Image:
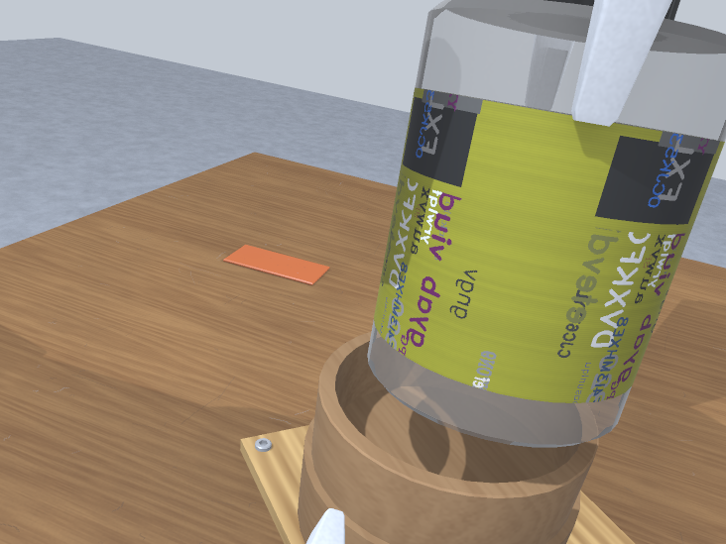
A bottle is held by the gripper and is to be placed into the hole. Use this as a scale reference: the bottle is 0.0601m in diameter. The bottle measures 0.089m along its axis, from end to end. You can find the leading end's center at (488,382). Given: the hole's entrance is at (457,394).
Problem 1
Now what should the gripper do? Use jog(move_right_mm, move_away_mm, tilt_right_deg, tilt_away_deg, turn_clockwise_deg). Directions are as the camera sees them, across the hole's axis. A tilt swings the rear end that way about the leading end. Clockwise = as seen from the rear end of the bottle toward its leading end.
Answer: jog(-6.4, 1.0, 1, -8, 0)
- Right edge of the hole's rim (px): (582,429)
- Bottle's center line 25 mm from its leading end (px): (515,284)
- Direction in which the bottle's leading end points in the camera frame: [-0.16, 0.90, 0.41]
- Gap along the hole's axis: 6.6 mm
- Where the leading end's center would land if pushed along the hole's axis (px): (482,404)
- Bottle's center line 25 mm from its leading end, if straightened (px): (515,289)
